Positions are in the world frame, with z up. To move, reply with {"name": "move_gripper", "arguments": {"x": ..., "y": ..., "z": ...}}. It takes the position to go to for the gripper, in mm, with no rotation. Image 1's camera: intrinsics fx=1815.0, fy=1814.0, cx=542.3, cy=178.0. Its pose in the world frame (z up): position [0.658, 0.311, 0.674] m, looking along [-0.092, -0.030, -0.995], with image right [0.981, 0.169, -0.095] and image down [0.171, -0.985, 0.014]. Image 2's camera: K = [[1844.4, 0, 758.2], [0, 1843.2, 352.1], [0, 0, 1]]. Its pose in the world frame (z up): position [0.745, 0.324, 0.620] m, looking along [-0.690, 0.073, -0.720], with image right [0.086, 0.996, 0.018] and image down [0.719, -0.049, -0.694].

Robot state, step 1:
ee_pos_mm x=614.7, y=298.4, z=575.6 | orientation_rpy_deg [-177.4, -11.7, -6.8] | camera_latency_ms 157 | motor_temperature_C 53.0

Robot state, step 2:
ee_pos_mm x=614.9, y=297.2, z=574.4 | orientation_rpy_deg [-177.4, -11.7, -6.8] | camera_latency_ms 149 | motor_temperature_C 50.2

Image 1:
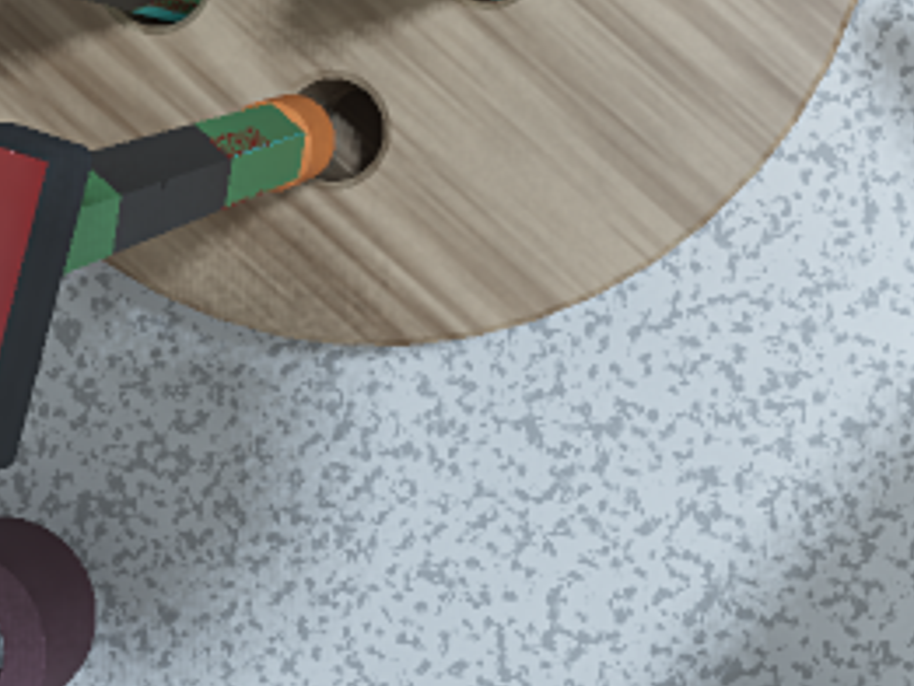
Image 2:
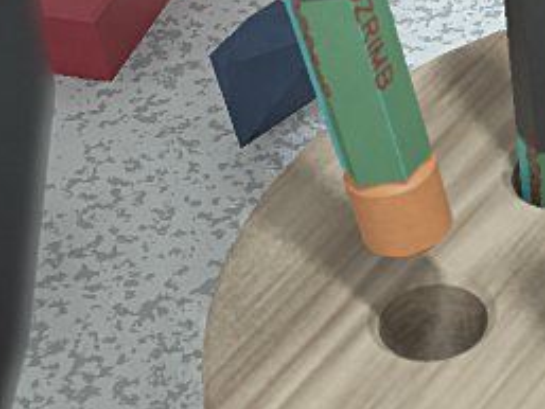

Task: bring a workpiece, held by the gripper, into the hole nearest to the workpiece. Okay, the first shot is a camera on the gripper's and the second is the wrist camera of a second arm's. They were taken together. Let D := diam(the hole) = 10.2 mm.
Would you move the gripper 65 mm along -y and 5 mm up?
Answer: {"name": "move_gripper", "arguments": {"x": 614.9, "y": 232.2, "z": 579.4}}
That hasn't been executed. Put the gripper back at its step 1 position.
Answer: {"name": "move_gripper", "arguments": {"x": 614.7, "y": 298.4, "z": 575.6}}
